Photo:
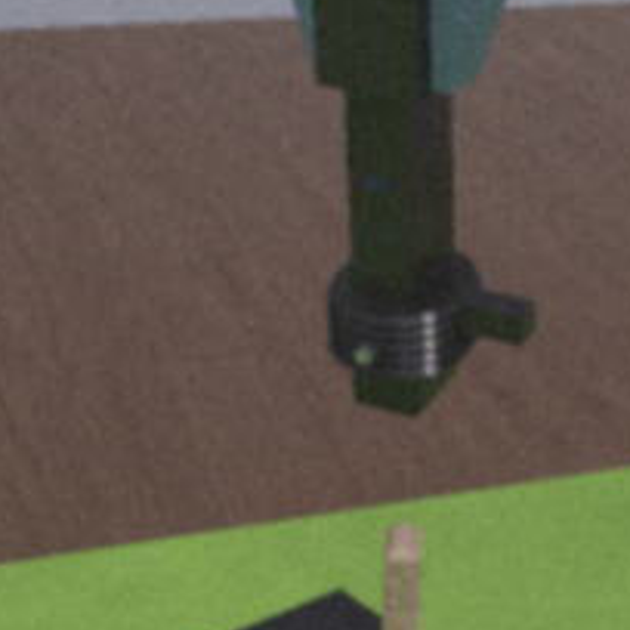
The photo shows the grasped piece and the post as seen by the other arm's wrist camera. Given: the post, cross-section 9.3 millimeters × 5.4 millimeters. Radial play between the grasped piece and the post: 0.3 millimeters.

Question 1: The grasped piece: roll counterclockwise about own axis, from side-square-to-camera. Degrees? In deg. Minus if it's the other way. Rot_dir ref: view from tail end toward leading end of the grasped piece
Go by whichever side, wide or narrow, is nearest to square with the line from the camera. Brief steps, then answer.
Across its leading end, its midline runs from (374, 377) to (439, 394)
Square to the camera, that would run from (370, 387) to (443, 384)
So it's rolled about 28° clockwise
Answer: -28
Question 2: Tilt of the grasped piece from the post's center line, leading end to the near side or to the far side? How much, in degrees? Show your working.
If it were straight, the grasped piece would be seen about 65° from end-on
It's seen about 57° from end-on
Its tail end leans 65 - 57 = 8° to the near side, so its leading end points to the far side
Answer: 8° to the far side
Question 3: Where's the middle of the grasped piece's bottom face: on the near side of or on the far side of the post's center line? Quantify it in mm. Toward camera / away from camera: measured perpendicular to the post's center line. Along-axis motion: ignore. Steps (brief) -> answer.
Leading end at (407, 385), post at (403, 536)
Gap along the axis ≈ 22.4 mm
Pushed straight on, it lands at (403, 521)
Its miss has a component of 15.1 px to the far side
Scale that way ≈ 3.35 px/mm
Offset = 15.1 / 3.35 = 4.5 mm
Answer: 4.5 mm to the far side
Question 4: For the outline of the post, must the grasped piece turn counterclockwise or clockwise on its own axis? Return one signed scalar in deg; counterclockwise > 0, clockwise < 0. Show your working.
Across its leading end, its midline runs from (374, 377) to (439, 394)
Matched to the post, that would run from (370, 386) to (443, 385)
So it's rolled about 25° clockwise
Answer: 25
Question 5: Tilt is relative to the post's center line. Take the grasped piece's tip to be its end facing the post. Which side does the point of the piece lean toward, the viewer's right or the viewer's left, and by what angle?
The viewer's right, 2°
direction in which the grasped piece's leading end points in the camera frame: [-0.02, 0.90, 0.44]
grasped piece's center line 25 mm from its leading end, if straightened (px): (410, 226)
